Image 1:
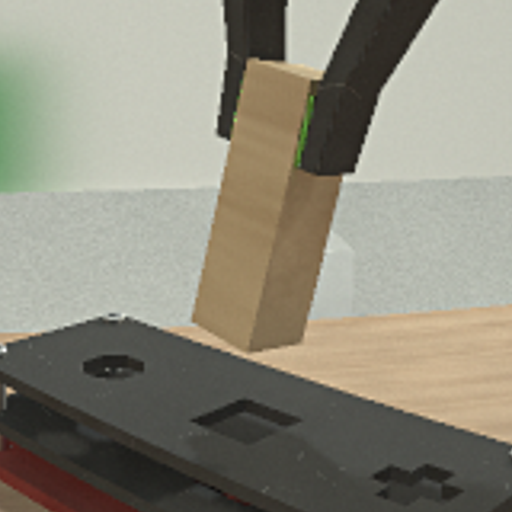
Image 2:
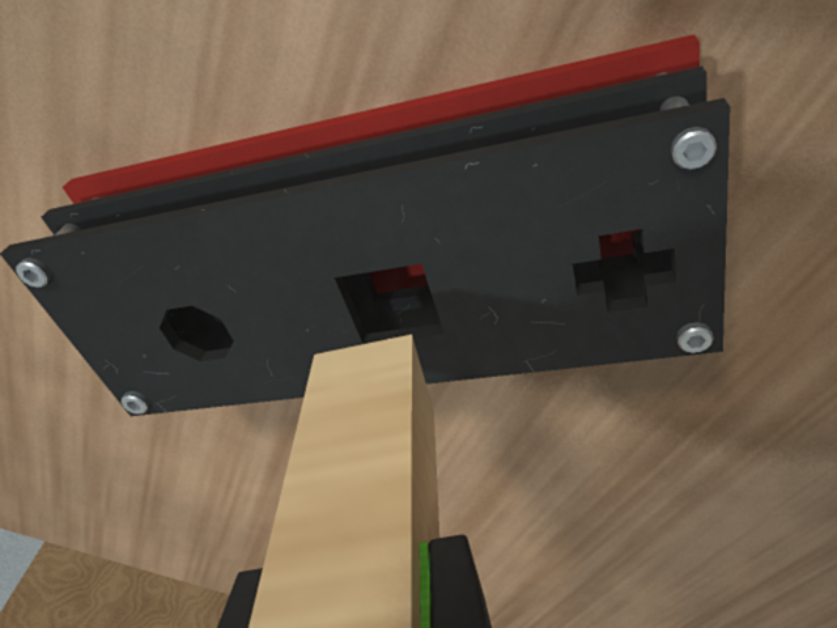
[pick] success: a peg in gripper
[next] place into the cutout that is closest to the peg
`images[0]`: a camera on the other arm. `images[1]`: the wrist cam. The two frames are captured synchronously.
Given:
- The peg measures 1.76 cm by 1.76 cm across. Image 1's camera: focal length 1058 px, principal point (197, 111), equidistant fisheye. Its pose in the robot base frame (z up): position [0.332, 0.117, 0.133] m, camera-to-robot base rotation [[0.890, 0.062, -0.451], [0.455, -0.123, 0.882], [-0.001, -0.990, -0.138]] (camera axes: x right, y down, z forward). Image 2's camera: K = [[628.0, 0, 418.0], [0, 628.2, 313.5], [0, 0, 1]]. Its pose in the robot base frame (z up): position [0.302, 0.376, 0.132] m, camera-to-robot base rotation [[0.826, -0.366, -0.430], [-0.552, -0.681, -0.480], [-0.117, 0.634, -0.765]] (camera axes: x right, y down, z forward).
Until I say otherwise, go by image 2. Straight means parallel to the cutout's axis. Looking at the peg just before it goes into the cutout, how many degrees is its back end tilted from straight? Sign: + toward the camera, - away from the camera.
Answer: +11°
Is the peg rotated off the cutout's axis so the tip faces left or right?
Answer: left
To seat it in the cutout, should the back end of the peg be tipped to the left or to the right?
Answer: left
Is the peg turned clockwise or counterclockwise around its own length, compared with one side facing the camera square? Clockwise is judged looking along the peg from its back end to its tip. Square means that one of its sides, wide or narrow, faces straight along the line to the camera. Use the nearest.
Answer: counterclockwise
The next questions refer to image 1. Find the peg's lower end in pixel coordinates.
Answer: (246, 332)
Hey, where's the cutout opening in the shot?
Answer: (246, 420)
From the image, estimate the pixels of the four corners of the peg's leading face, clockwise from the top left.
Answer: (190, 321), (246, 313), (301, 343), (246, 354)
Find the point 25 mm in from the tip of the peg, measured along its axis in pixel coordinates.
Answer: (271, 225)
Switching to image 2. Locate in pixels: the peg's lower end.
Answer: (375, 384)
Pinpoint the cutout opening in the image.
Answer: (390, 306)
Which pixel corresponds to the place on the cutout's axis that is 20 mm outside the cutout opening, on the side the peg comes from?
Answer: (374, 374)
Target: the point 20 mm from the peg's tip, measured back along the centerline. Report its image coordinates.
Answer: (369, 462)
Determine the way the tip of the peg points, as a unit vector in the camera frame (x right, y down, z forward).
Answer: [-0.01, -0.50, 0.86]
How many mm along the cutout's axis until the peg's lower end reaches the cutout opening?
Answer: 22 mm
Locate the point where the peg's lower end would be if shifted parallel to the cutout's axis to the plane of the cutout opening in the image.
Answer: (393, 309)
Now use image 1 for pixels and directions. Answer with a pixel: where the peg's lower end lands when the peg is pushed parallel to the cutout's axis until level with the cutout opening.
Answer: (245, 422)
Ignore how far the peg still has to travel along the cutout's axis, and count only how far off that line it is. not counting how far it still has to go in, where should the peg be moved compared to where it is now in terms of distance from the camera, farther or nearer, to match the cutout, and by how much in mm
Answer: farther, 1 mm
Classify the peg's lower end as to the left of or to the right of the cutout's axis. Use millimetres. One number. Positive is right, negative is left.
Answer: 0
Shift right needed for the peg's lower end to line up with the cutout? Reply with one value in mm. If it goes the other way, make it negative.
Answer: 0
